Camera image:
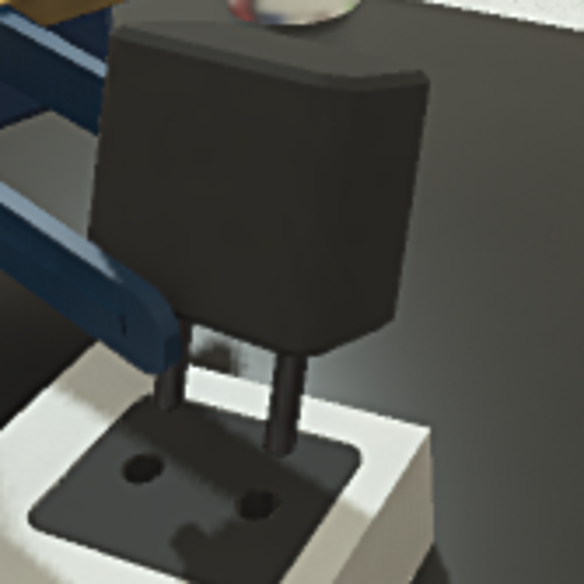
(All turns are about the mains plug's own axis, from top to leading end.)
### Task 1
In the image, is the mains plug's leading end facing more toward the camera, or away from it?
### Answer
away
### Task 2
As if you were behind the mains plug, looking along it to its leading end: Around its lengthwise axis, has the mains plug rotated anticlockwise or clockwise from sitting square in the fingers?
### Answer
anticlockwise
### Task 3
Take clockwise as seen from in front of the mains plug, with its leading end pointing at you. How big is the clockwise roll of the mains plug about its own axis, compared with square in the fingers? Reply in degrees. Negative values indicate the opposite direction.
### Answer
13
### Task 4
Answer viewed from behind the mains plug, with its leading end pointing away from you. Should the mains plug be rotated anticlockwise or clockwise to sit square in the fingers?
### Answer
clockwise
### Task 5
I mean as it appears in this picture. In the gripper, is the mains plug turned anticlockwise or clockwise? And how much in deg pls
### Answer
anticlockwise, 13°
